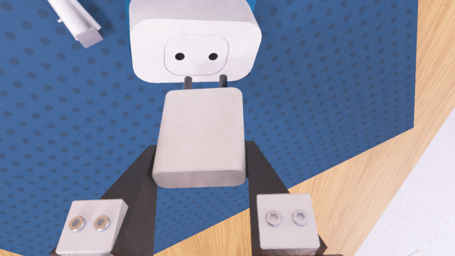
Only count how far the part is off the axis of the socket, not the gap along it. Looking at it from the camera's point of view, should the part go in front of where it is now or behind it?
front

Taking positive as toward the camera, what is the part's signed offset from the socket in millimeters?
-2.6 mm

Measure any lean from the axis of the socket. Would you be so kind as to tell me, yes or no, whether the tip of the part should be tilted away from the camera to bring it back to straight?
No

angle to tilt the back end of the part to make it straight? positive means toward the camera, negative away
-4°

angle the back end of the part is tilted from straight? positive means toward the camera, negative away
+4°

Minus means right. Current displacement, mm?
-2.2 mm

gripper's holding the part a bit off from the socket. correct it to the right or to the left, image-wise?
to the left

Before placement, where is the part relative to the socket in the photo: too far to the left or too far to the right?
It's too far to the right.

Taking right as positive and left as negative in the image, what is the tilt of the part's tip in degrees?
12°

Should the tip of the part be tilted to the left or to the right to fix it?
The tip should be tilted to the left.

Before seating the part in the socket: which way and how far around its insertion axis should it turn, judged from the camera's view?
clockwise 14°

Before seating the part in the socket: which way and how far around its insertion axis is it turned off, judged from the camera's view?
counterclockwise 14°
